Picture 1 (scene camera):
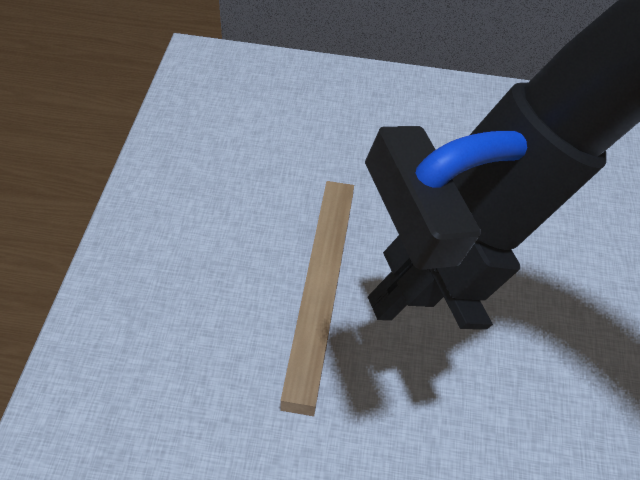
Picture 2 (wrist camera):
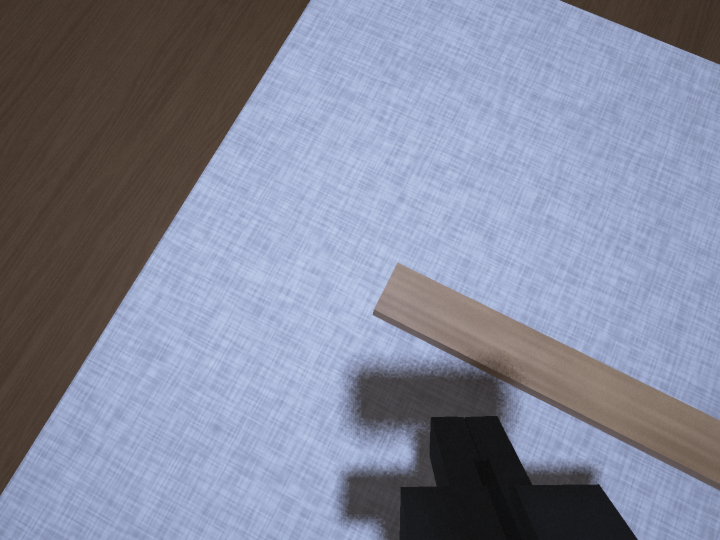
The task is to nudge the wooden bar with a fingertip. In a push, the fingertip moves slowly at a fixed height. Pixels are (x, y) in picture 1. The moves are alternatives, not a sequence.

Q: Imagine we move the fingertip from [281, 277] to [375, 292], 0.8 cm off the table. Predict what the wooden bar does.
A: It slides, and turns clockwise by about 25° (seen from above).

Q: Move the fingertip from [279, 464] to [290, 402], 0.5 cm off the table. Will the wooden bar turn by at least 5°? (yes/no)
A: no

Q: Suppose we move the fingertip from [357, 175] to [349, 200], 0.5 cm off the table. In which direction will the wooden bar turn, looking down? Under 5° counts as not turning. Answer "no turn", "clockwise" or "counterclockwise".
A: no turn

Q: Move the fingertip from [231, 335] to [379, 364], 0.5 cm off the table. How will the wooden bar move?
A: It slides, and turns counterclockwise by about 40° (seen from above).

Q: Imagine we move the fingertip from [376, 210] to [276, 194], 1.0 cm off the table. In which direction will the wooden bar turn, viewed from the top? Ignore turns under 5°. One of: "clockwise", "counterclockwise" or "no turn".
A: counterclockwise

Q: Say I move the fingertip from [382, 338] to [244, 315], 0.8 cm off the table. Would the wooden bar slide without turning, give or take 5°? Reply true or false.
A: false

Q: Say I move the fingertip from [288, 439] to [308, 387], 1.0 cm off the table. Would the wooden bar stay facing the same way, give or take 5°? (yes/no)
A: yes

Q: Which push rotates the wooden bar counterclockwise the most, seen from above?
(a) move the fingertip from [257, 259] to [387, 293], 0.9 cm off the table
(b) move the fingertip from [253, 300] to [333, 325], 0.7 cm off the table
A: (b)

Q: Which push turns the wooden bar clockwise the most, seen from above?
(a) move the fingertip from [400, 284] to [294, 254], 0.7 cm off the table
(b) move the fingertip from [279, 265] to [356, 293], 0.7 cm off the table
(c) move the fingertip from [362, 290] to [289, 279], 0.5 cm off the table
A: (b)
